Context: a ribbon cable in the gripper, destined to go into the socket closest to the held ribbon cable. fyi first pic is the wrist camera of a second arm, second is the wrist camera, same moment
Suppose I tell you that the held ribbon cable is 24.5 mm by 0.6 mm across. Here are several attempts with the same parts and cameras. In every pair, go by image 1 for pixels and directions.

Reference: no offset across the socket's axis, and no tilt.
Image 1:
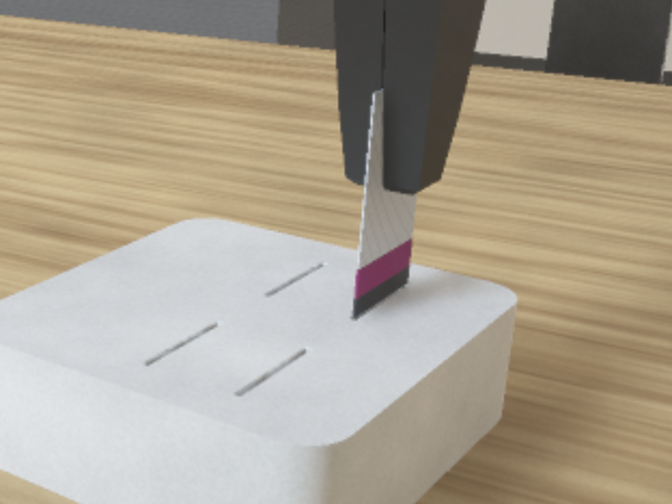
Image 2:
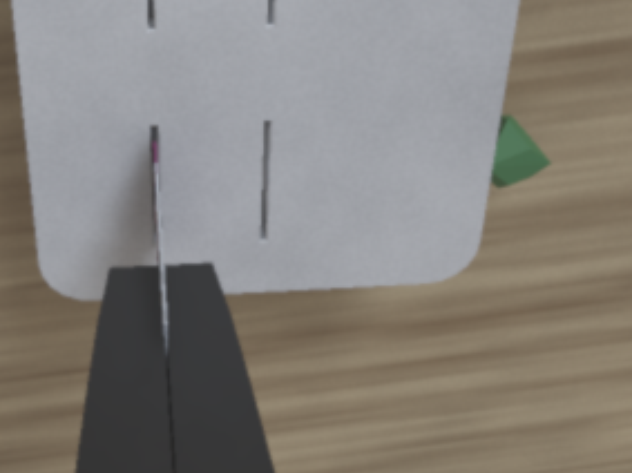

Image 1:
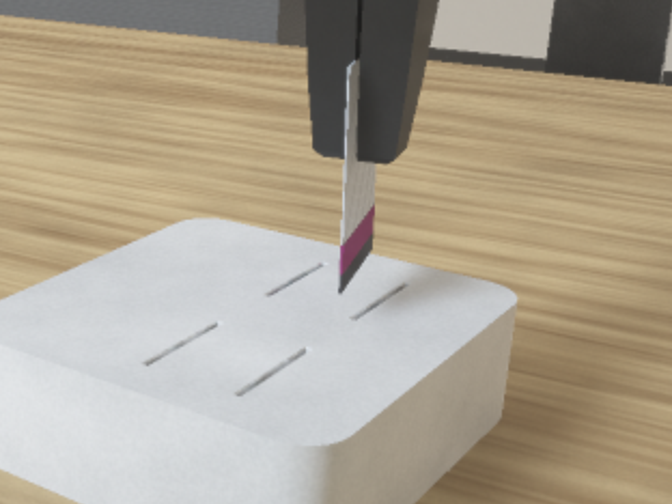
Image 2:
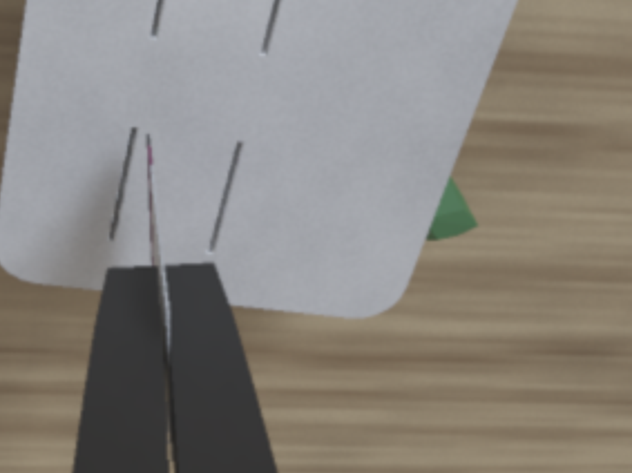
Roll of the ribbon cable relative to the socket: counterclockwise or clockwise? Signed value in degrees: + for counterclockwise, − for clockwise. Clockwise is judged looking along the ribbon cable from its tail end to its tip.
12
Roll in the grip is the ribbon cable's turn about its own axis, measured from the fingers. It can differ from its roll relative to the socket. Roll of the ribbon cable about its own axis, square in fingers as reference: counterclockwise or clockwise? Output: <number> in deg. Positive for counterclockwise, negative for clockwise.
0
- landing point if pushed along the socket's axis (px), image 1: [353, 300]
